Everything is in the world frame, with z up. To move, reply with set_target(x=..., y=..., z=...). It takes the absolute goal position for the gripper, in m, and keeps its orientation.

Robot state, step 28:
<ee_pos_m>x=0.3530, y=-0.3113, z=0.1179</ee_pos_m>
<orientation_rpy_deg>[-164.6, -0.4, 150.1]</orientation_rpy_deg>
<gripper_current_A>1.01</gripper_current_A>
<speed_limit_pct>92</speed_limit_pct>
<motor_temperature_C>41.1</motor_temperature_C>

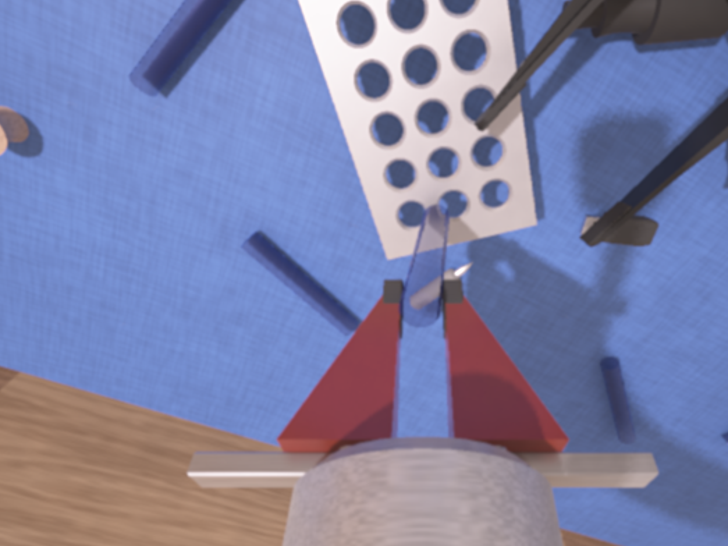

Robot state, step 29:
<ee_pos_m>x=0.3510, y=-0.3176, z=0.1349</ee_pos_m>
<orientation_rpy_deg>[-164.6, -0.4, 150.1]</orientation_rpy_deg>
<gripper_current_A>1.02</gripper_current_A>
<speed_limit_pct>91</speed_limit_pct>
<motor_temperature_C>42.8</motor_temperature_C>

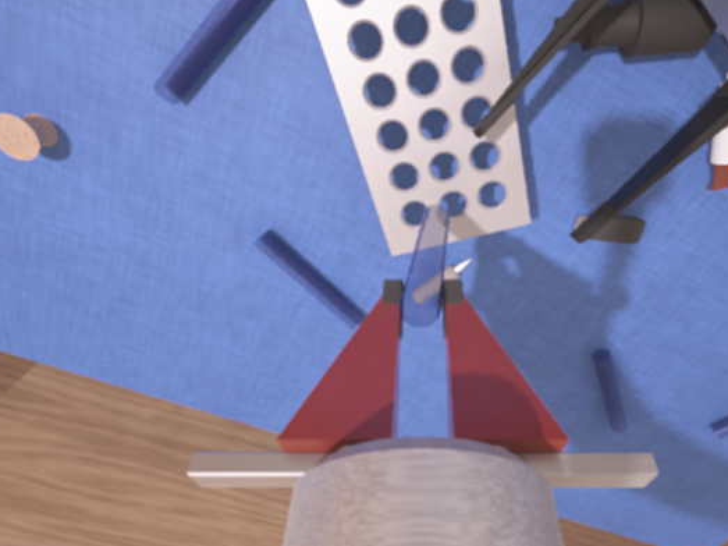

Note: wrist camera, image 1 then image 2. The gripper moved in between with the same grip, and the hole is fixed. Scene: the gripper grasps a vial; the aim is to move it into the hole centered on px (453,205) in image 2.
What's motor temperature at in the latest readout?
42.8 C
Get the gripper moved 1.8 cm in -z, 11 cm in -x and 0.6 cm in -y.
set_target(x=0.2410, y=-0.3236, z=0.1169)
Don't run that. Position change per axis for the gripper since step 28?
x=-0.0020, y=-0.0063, z=0.0170
